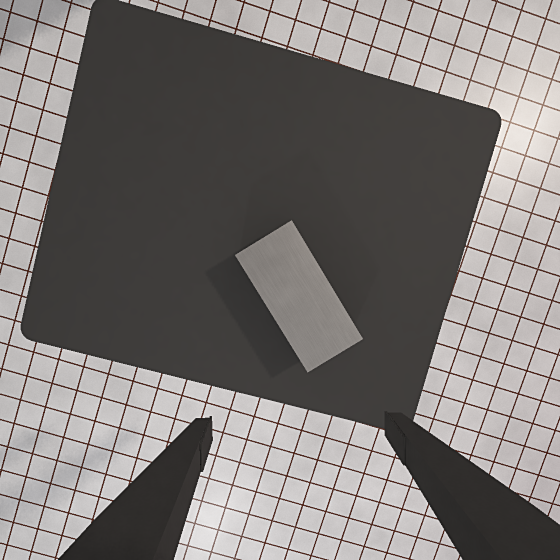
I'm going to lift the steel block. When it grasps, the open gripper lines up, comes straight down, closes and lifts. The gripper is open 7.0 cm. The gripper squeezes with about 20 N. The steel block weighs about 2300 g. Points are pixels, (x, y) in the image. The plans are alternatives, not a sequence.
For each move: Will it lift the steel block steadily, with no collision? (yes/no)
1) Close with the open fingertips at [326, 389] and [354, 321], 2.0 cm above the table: no
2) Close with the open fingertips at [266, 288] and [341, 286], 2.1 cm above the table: no
